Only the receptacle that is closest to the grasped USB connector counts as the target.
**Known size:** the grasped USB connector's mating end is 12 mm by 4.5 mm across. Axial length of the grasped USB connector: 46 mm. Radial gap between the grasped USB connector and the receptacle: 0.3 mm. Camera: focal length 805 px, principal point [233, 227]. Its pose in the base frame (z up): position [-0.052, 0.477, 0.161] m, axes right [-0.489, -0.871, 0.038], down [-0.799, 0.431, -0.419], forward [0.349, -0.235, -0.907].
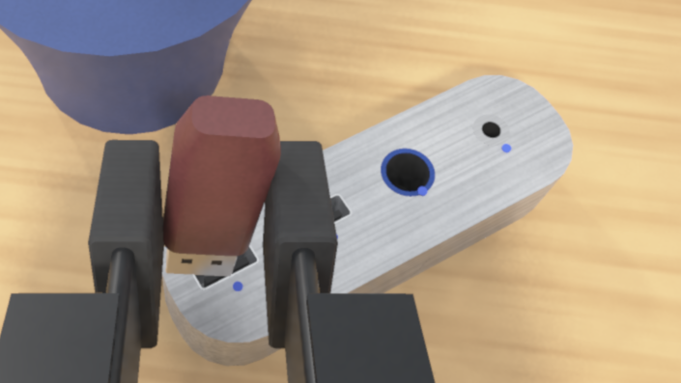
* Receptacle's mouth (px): [224, 264]
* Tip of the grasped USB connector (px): [198, 264]
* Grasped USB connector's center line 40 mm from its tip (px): [227, 141]
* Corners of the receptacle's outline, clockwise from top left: [190, 268], [245, 240], [258, 261], [202, 289]
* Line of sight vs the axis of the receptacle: 22.2°
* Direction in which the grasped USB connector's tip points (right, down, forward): [-0.14, 0.47, 0.87]
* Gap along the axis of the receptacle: 10.8 mm
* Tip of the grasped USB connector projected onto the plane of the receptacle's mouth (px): [198, 285]
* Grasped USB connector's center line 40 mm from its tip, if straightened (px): [198, 155]
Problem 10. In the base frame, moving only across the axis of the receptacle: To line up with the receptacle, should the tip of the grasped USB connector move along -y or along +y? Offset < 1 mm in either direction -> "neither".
-y
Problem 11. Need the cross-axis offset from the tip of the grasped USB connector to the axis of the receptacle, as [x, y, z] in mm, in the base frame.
[1.4, -6.6, 0.0]
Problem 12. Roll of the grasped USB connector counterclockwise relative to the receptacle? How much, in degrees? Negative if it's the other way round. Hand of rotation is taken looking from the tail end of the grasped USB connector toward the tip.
-28.9
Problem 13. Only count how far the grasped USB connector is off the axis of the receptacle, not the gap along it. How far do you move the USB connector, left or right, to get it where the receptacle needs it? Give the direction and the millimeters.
4.9 mm right
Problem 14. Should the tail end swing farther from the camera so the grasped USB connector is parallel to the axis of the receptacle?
No
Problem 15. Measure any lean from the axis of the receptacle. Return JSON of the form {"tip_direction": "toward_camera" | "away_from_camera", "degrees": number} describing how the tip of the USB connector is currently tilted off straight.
{"tip_direction": "toward_camera", "degrees": 3.7}
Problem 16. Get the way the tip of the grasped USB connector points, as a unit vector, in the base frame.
[0.00, 0.12, -0.99]
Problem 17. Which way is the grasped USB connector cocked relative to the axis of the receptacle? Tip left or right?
Left
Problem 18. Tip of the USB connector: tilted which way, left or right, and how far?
5.8° to the left
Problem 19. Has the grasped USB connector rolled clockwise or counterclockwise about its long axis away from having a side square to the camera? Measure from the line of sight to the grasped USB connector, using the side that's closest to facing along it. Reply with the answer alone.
Counterclockwise
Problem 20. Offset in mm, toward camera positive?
4.5 mm
